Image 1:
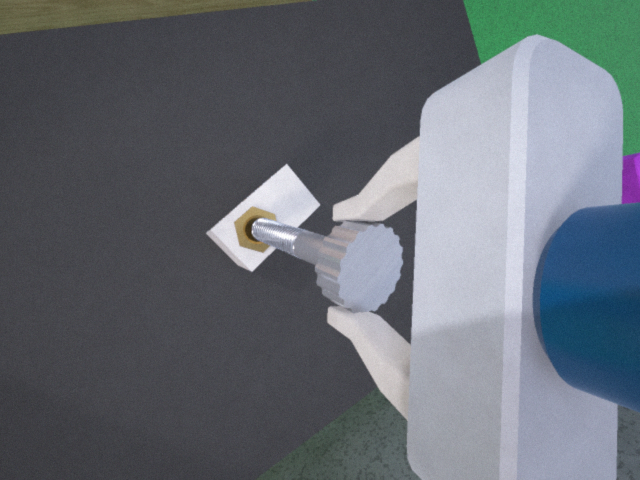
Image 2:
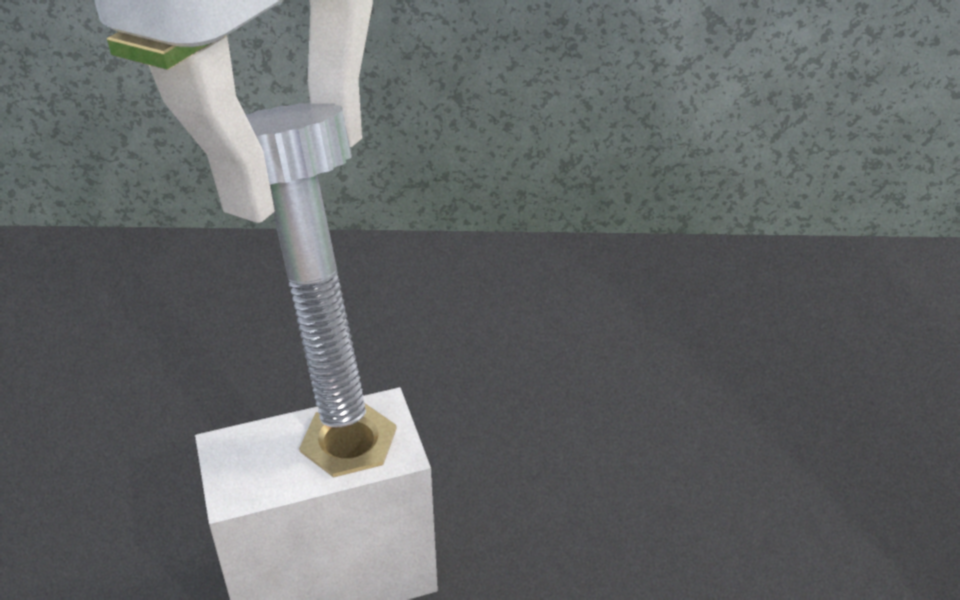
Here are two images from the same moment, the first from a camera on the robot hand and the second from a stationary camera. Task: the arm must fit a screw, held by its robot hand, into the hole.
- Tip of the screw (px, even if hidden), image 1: [262, 229]
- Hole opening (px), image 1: [257, 229]
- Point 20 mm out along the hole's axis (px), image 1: [262, 228]
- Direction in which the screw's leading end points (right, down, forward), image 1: [-0.60, -0.19, 0.78]
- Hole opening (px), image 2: [348, 436]
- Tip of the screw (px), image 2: [343, 415]
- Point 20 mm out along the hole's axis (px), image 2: [344, 403]
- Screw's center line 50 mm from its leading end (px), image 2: [319, 307]
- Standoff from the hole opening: 11.9 mm
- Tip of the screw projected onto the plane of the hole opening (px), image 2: [345, 435]
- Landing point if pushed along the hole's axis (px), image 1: [259, 229]
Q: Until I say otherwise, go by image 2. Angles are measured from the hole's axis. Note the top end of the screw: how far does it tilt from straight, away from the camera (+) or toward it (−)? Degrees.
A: 17.8°
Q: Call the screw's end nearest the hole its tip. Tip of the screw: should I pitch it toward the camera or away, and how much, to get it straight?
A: Away, 17.8°
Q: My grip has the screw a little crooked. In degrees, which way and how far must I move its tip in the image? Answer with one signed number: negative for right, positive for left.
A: 4.3°
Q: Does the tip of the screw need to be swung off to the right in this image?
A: No.
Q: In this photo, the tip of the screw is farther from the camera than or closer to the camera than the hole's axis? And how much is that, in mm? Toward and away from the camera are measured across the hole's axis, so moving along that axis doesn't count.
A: Farther, 0.8 mm
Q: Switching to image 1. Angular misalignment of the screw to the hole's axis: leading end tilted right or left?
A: Left
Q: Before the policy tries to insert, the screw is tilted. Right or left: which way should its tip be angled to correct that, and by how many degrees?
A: Right, 13.9 degrees
